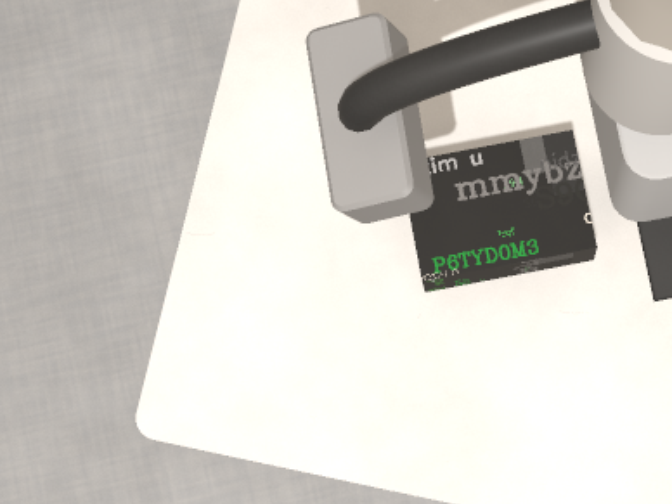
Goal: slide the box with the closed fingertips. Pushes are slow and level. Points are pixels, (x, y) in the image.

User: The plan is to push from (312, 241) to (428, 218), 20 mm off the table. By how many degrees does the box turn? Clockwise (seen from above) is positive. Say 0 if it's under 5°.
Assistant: 0
